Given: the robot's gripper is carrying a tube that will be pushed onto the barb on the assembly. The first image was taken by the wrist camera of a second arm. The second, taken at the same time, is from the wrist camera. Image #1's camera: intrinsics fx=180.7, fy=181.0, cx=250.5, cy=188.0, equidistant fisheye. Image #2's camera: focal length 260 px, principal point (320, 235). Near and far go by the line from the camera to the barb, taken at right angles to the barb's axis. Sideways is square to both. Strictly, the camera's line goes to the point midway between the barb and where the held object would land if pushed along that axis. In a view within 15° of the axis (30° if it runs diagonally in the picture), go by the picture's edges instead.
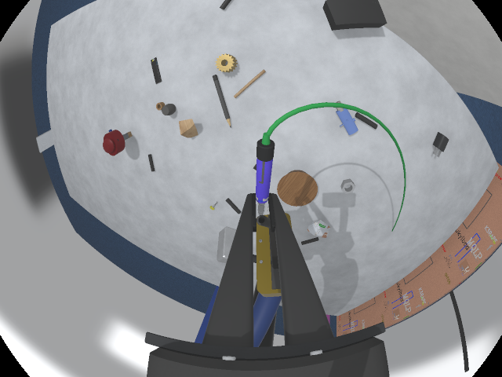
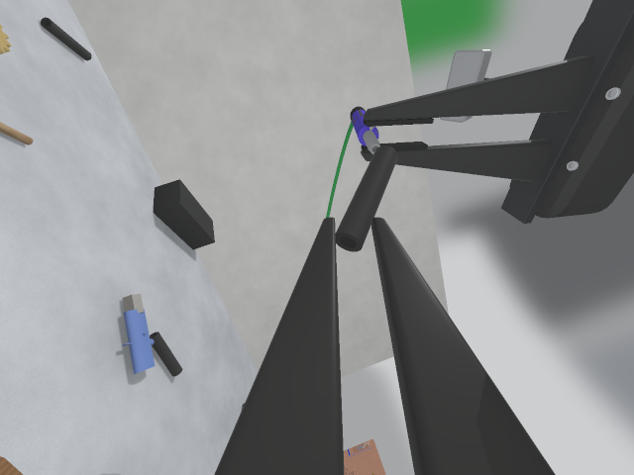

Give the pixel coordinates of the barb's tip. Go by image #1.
(260, 213)
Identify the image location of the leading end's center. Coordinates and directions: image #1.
(261, 220)
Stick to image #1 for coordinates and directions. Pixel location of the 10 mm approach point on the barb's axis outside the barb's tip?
(260, 219)
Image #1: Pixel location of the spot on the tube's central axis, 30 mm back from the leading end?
(269, 223)
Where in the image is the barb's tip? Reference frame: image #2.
(375, 149)
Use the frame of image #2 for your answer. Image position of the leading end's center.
(386, 155)
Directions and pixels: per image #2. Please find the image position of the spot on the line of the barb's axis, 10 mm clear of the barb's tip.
(379, 156)
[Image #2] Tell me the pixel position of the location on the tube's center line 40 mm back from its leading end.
(353, 229)
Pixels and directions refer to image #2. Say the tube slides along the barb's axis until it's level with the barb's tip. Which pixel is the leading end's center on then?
(383, 151)
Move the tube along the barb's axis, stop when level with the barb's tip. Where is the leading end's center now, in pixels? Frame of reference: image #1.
(261, 216)
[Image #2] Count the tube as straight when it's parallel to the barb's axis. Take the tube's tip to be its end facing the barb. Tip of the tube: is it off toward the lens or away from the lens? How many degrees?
Toward the lens, 4°
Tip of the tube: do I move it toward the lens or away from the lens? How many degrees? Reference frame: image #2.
Away from the lens, 4°
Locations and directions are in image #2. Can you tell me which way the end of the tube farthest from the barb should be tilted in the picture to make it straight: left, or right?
Right
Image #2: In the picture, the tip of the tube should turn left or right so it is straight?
left
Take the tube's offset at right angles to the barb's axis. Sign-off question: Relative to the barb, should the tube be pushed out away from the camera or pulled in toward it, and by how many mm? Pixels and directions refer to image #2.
In toward the camera, 2.6 mm
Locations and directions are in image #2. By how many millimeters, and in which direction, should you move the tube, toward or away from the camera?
2.6 mm toward the camera
